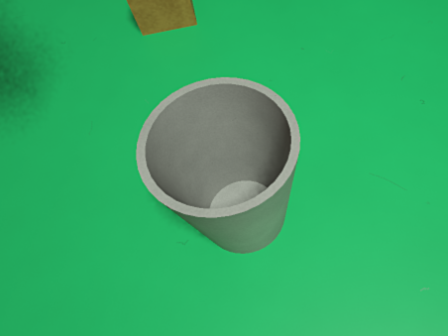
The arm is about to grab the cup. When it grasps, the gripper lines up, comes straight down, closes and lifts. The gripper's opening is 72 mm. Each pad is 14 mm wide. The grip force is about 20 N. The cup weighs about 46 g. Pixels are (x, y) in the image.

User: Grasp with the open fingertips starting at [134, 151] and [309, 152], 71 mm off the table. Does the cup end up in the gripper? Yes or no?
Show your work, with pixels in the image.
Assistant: Way in: clear.
The fingers overlap it by 6 mm from their tips.
Width at the pads: 64 mm
Once gripped, the pads press on it head-on.
Weight: about 46 g
Center of mass: [234, 185], 2 mm horizontally from the middle of where it's gripped
The pads can hold that.
Answer: Yes
